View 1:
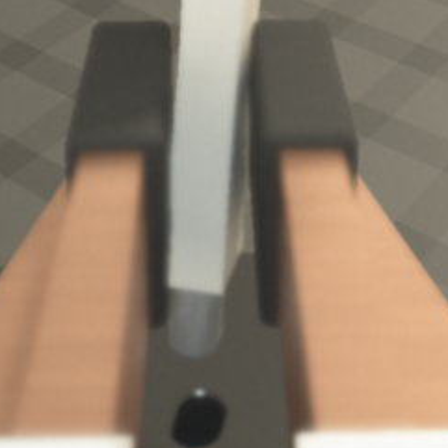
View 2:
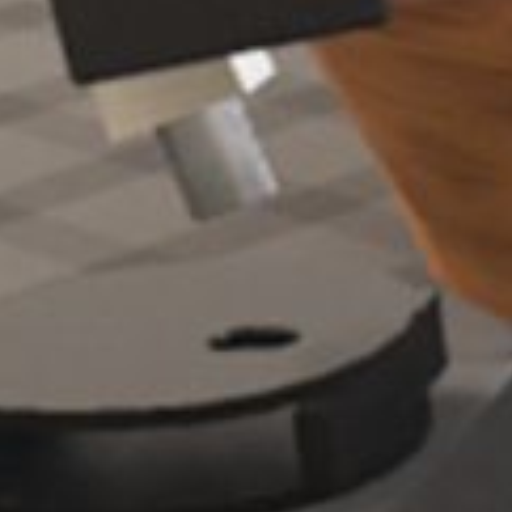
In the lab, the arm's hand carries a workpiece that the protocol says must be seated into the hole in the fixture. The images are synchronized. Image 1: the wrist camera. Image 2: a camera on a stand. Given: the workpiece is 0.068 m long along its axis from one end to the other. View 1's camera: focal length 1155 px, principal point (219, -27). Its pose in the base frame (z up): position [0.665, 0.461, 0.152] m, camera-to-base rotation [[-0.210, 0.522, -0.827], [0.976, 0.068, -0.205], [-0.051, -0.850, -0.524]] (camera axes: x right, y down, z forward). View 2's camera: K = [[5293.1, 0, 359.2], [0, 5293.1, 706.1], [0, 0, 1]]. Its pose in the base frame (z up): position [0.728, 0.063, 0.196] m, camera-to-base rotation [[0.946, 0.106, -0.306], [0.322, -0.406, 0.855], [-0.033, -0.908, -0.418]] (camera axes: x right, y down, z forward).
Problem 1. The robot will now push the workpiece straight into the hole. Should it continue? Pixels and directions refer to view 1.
No. Tilt the workpiece's tail end 7° left and 15° to the near side, pivoting on its leading end. Then guide it straight in.

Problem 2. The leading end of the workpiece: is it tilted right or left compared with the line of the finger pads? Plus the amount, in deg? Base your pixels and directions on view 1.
5° left

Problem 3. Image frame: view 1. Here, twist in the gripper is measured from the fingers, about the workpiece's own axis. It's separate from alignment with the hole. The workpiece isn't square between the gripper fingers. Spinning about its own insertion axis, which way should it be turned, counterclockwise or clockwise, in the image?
counterclockwise
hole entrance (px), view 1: (198, 418)
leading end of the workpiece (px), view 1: (195, 340)
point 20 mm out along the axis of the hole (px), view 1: (191, 274)
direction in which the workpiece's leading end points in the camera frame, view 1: [-0.08, 0.98, 0.17]
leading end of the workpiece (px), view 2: (234, 205)
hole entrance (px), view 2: (254, 338)
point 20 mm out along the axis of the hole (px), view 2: (217, 100)
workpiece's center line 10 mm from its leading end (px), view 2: (185, 90)
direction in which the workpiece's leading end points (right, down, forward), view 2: [0.38, 0.89, 0.23]
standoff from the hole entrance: 11 mm
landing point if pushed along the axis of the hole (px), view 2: (254, 338)
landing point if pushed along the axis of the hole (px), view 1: (198, 419)
